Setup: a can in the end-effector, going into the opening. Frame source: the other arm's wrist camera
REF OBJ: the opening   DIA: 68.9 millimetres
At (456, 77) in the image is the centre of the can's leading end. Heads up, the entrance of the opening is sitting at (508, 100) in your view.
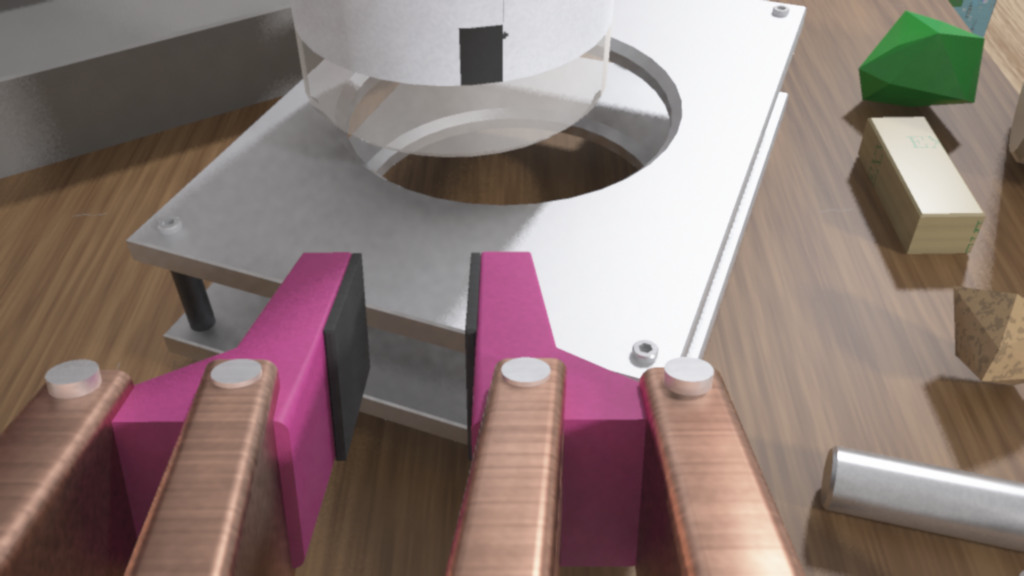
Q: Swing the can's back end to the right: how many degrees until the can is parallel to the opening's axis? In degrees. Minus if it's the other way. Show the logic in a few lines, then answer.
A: Bottom at (456, 77)
10 mm back along its center line: (455, 32)
If it were straight, that would be at (453, 32)
The difference has a component of 1.3 px to the right
At about 5.13 px/mm, that's 1.3 / 5.13 = 0.3 mm
Its back end leans asin(0.3 / 10) = 2° that way, so its bottom points to the left
Answer: -2
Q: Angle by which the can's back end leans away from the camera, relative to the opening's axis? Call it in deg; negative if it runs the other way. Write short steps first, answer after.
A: If it were straight, the can would be seen about 61° from end-on
It's seen about 61° from end-on
Its back end leans 61 - 61 = 0°
Answer: 0
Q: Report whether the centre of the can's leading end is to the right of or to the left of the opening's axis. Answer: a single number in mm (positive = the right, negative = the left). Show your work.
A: Bottom at (456, 77), opening at (508, 100)
Gap along the axis ≈ 7.8 mm
Pushed straight in, it lands at (458, 111)
Its miss has a component of 50.0 px to the left
Scale that way ≈ 4.77 px/mm
Offset = 50.0 / 4.77 = 10.5 mm
Answer: -10.5
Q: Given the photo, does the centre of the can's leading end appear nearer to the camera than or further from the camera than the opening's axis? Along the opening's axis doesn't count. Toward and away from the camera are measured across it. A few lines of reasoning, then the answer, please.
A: Bottom at (456, 77), opening at (508, 100)
Gap along the axis ≈ 7.8 mm
Pushed straight in, it lands at (458, 111)
Its miss has a component of 9.0 px nearer to the camera
Scale that way ≈ 2.52 px/mm
Offset = 9.0 / 2.52 = 3.6 mm
Answer: nearer
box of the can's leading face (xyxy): [316, 14, 595, 156]
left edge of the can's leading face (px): (316, 80)
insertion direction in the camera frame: [0.02, 0.74, 0.68]
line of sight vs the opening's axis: 59°
